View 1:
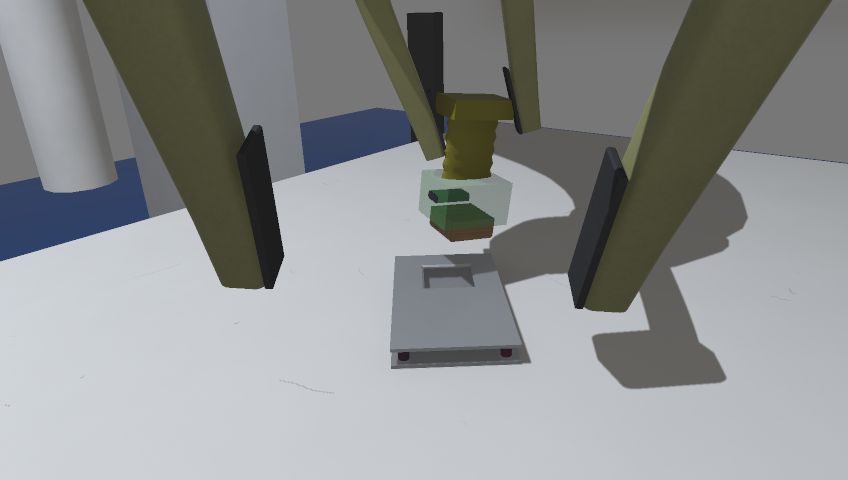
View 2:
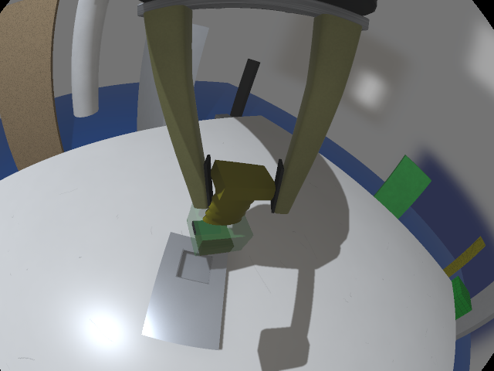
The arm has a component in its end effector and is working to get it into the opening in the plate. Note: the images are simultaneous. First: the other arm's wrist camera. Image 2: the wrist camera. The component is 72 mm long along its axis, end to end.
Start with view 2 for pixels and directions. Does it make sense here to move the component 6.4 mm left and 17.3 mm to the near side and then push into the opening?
No. Swing the component's top 6° left, pivoting on its lower end. Twist it 24° clockwise, as seen from its top. Then make that move, and guide it straight in.

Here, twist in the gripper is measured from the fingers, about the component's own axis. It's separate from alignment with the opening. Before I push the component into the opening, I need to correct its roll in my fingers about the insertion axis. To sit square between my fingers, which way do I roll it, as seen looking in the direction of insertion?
Clockwise

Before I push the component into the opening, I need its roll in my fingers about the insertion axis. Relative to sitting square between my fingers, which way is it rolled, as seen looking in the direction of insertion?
Counterclockwise
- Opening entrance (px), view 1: [448, 275]
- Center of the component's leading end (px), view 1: [460, 231]
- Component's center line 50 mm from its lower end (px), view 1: [470, 140]
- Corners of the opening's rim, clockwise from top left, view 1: [423, 265], [470, 264], [475, 286], [424, 287]
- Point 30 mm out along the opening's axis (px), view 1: [447, 222]
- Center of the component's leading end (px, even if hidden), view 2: [210, 240]
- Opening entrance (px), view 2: [195, 265]
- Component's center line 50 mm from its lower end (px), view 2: [233, 200]
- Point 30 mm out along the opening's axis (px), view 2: [199, 249]
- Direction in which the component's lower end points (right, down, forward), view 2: [-0.39, 0.68, 0.62]
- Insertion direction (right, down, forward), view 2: [-0.29, 0.71, 0.64]
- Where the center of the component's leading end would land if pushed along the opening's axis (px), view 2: [207, 251]
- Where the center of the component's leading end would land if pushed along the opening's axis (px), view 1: [460, 261]
